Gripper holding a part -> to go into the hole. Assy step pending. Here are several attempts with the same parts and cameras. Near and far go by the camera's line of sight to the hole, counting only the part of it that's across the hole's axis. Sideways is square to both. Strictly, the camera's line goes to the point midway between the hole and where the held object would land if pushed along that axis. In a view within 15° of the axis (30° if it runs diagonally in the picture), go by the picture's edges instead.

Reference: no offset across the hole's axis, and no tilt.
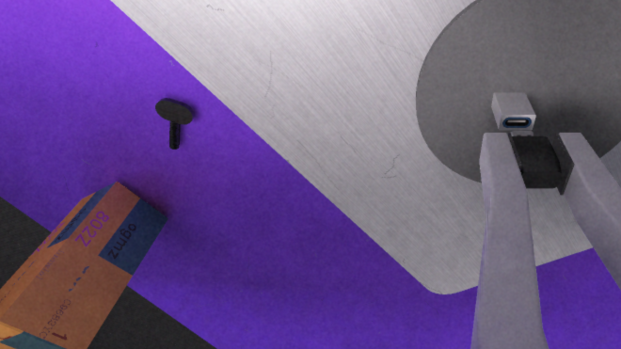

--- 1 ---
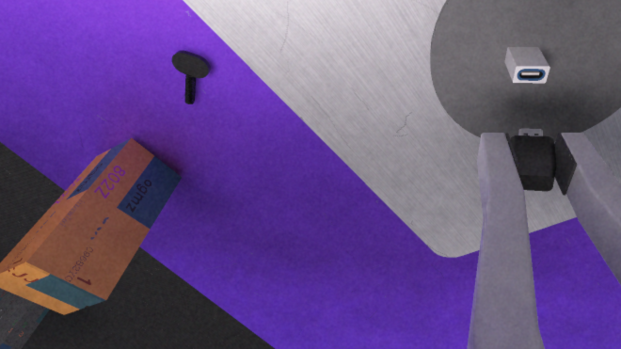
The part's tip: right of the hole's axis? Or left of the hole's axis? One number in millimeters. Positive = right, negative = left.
-7.9

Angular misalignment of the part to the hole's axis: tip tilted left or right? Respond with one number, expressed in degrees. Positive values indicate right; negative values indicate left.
12

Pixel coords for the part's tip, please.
(530, 130)

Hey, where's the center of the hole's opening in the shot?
(531, 74)

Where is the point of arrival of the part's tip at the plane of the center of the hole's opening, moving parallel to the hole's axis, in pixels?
(517, 98)

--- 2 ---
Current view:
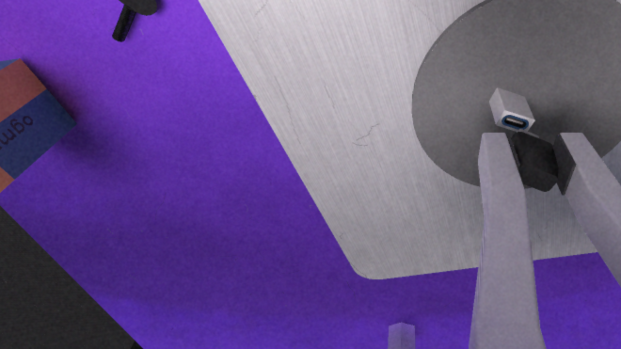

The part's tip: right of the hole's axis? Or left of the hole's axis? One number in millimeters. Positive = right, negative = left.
2.7

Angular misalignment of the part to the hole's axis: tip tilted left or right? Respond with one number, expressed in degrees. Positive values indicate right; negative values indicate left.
6

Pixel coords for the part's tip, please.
(527, 134)

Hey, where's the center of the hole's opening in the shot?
(515, 122)

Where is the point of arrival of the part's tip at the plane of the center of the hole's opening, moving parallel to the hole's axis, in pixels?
(523, 124)

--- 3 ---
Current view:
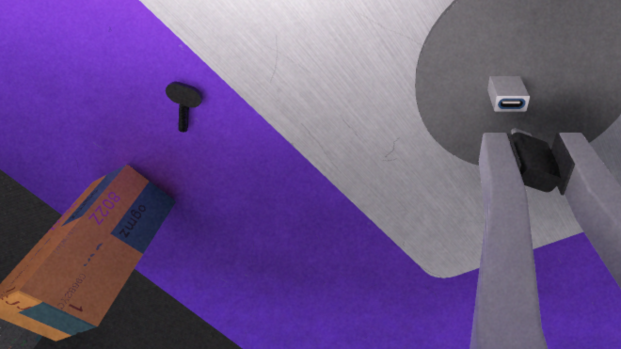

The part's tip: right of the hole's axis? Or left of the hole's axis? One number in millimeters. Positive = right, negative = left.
-0.7

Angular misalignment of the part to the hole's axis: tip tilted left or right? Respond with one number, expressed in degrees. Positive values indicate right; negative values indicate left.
0

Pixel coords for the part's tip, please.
(521, 133)

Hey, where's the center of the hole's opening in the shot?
(511, 103)

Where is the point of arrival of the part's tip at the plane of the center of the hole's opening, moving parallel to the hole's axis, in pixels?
(511, 107)

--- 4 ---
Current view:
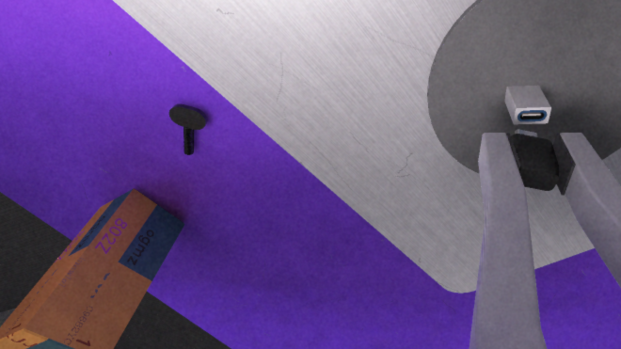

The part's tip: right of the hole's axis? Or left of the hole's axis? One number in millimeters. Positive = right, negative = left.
-4.4

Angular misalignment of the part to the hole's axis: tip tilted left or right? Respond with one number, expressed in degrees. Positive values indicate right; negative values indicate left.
5

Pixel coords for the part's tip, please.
(525, 133)

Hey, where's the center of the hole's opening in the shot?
(532, 115)

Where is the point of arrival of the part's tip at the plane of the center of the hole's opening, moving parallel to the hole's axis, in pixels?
(521, 123)

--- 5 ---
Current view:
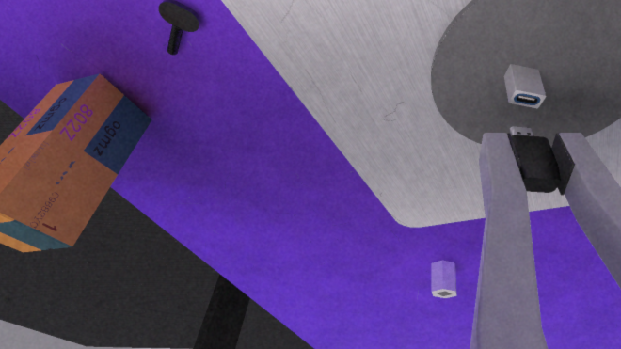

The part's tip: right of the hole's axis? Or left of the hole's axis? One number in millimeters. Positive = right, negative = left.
-4.5

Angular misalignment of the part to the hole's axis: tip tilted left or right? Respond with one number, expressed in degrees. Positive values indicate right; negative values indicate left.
-6

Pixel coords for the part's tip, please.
(520, 129)

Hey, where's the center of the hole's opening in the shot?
(527, 99)

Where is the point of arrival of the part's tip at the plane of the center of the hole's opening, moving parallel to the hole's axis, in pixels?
(513, 91)

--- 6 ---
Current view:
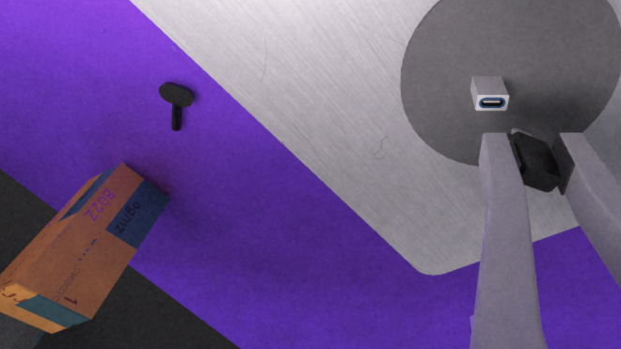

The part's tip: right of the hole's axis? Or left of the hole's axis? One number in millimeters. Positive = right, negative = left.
6.2

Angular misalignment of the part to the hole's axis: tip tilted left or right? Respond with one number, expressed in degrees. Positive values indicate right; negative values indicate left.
0

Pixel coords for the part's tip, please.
(521, 133)

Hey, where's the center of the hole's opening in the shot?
(492, 102)

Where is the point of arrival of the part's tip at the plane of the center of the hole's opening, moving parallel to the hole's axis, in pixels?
(508, 101)

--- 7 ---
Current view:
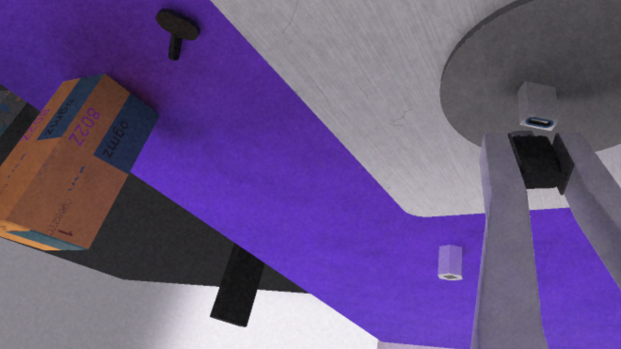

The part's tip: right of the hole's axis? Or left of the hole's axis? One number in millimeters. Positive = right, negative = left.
-6.7

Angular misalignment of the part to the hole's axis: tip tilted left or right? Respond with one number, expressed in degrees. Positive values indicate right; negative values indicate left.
-11

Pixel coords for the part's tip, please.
(521, 133)

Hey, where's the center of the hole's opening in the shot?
(539, 122)

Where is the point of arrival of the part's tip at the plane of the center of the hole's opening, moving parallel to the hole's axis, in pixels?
(520, 116)
